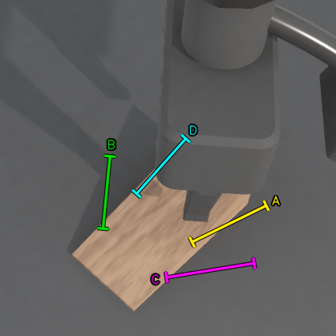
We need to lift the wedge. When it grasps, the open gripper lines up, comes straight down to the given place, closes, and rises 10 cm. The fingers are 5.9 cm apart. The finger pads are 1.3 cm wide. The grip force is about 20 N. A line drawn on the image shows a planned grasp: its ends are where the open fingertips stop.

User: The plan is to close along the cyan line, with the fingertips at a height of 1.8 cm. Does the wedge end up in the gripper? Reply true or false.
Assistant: false
